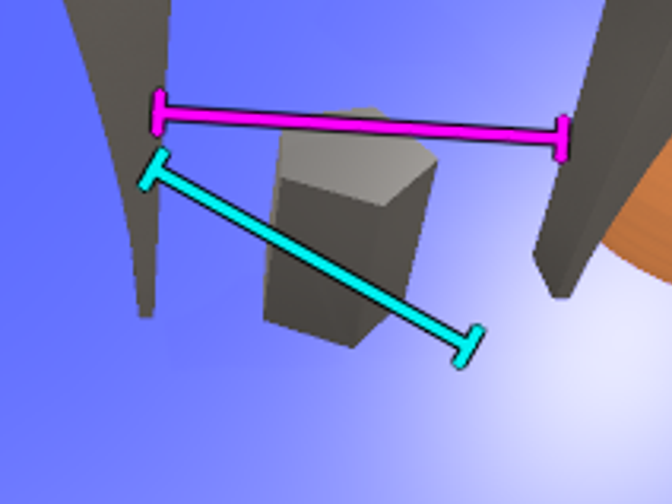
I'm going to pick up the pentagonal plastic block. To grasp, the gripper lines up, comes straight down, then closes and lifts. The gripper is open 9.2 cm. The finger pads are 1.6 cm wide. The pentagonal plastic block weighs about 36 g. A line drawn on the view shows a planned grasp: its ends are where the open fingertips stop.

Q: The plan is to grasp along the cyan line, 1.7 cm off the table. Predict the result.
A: It's held firmly, and lifts cleanly.
